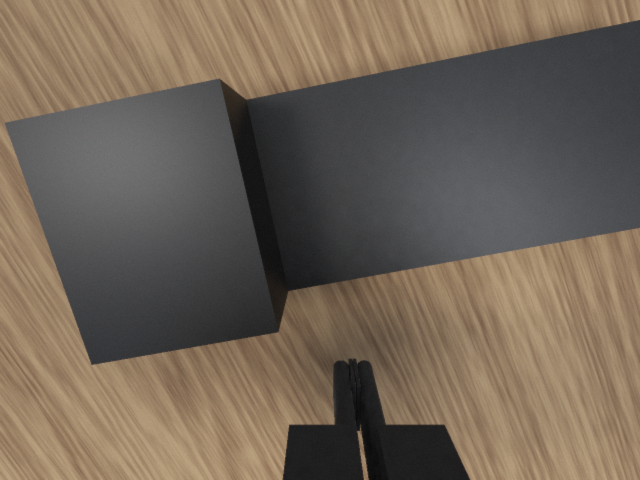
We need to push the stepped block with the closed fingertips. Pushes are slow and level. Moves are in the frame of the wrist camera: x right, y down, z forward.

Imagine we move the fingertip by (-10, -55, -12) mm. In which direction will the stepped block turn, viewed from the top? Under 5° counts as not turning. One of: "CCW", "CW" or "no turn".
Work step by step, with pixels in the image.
The push goes from (351, 378) to (321, 208).
In the image, it goes mostly up.
The center of mass is at (314, 192).
The push's line passes through the center of mass.
Pushing up, through the center of mass, slides it with almost no turn.
Answer: no turn

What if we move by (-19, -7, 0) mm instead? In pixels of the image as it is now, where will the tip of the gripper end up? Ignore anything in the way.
(292, 358)
